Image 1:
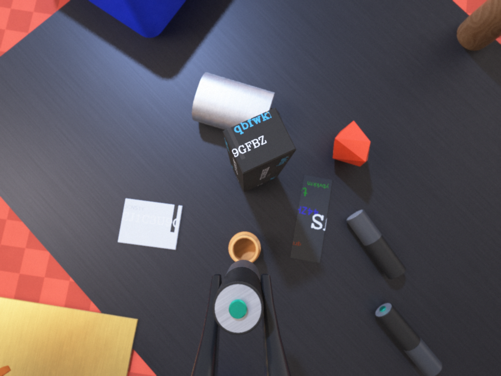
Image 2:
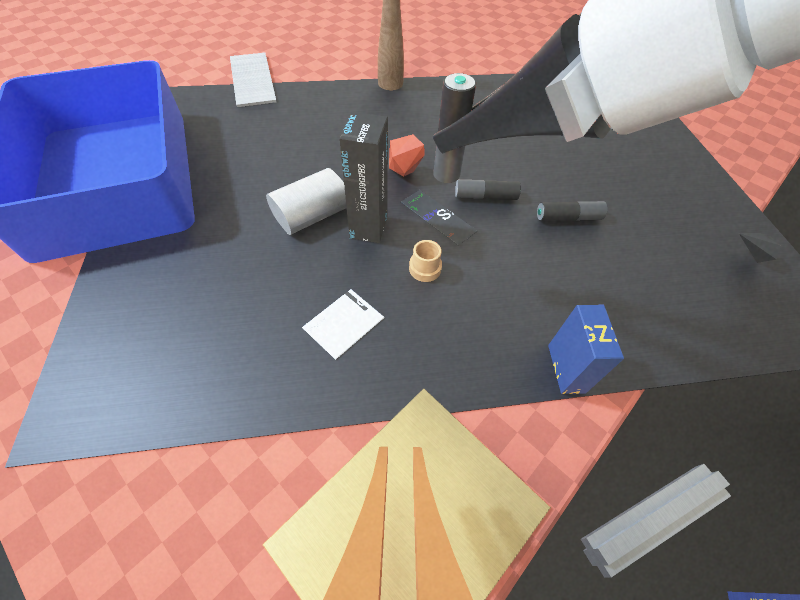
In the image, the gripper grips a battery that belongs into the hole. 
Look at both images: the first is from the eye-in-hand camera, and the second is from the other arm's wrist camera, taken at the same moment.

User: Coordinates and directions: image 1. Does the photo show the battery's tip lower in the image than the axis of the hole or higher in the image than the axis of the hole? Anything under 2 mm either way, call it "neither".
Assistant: lower
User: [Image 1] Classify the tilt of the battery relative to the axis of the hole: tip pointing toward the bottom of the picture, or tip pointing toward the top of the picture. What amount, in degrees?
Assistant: 0°
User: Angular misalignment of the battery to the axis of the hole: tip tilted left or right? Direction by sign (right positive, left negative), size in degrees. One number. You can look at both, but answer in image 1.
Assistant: 1
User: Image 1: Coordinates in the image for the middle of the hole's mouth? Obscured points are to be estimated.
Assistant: (244, 249)
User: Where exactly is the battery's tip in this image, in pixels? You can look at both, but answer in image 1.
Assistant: (243, 276)
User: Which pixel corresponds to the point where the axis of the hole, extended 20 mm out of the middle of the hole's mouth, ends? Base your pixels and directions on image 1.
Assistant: (244, 252)
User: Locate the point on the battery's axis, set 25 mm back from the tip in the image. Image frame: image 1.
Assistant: (241, 288)
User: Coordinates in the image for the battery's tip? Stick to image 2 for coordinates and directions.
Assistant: (446, 174)
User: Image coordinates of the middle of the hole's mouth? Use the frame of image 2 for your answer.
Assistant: (427, 250)
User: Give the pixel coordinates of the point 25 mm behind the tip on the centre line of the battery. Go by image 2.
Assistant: (452, 132)
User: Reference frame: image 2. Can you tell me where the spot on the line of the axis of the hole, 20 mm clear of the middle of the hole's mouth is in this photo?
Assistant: (430, 229)
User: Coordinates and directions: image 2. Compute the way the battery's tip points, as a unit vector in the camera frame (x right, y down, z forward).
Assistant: [-0.02, 0.55, 0.84]
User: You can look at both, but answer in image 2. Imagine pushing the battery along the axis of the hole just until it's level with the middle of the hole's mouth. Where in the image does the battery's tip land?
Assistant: (434, 254)
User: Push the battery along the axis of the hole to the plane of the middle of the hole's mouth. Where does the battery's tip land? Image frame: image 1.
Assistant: (243, 258)
